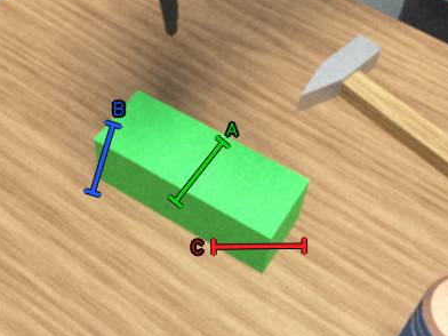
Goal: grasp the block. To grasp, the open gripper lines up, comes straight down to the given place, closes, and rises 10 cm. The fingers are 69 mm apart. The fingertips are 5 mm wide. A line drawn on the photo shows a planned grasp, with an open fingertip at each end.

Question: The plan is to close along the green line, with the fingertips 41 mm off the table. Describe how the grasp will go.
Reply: It's held firmly, and lifts cleanly.
